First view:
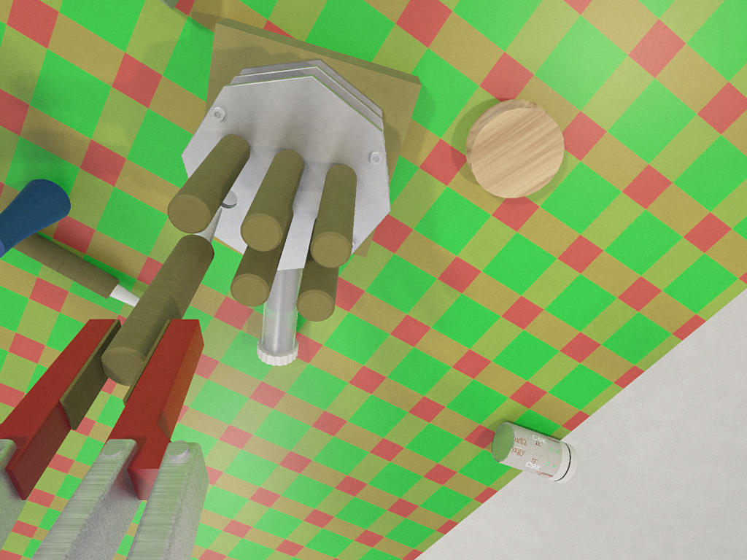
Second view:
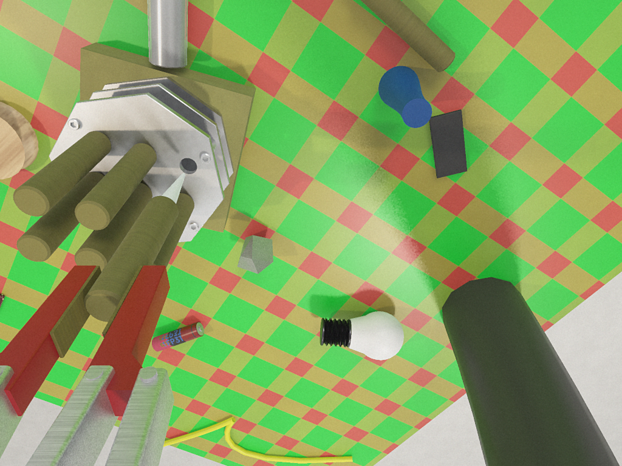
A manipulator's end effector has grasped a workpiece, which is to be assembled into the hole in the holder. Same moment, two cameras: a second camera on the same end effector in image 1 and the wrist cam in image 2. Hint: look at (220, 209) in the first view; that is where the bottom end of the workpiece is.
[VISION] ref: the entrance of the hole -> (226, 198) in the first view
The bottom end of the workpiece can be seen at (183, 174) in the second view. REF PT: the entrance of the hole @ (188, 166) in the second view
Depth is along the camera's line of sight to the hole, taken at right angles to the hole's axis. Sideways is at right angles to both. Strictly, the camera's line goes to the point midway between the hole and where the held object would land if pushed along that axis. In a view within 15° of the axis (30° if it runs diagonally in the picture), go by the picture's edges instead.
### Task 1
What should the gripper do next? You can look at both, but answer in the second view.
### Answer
It's lined up and straight, so guide it straight in.
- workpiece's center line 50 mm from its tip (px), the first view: (190, 260)
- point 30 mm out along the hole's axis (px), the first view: (211, 225)
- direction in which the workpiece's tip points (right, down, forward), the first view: [0.00, -0.53, 0.85]
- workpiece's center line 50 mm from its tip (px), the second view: (158, 217)
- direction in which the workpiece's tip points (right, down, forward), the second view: [0.00, -0.53, 0.85]
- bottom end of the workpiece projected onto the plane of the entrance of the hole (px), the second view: (188, 166)
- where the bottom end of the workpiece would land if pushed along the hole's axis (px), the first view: (226, 198)
